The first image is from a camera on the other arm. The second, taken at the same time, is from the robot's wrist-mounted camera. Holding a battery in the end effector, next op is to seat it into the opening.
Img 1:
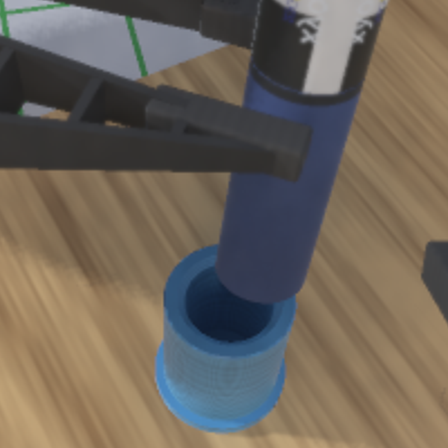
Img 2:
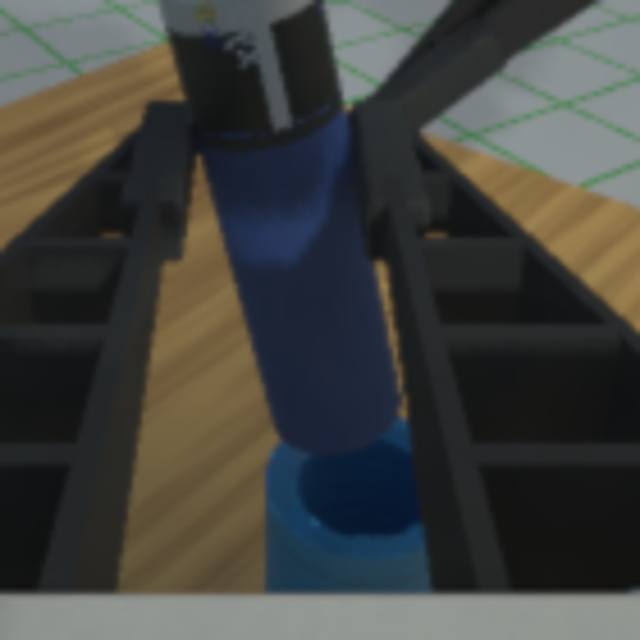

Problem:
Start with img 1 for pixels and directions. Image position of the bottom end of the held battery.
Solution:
(260, 269)

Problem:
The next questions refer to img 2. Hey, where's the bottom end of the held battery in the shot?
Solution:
(336, 408)

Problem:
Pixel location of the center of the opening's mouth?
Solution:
(364, 476)

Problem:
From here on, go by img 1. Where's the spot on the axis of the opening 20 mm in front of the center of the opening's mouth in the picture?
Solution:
(237, 245)

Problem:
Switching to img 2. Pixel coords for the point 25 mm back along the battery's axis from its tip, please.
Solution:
(302, 260)

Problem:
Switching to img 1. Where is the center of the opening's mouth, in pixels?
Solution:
(229, 298)

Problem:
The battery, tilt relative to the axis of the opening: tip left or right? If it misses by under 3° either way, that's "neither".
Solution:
neither

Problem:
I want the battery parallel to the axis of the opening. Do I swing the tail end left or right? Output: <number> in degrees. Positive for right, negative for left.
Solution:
-2

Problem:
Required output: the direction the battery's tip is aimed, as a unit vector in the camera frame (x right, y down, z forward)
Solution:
[-0.08, 0.68, 0.73]

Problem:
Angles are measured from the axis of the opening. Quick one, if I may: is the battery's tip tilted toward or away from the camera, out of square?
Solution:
Toward

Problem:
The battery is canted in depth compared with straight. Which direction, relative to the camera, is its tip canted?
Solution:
Toward the camera

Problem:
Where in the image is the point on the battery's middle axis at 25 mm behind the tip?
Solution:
(282, 174)

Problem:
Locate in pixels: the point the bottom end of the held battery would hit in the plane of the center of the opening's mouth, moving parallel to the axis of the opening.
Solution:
(256, 290)

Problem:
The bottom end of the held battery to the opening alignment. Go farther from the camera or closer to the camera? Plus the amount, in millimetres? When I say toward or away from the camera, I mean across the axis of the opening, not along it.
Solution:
3 mm closer

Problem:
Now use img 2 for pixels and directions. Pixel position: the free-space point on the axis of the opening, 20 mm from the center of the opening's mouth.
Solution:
(370, 360)

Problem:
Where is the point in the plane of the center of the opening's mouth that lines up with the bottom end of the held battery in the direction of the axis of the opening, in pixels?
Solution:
(335, 452)
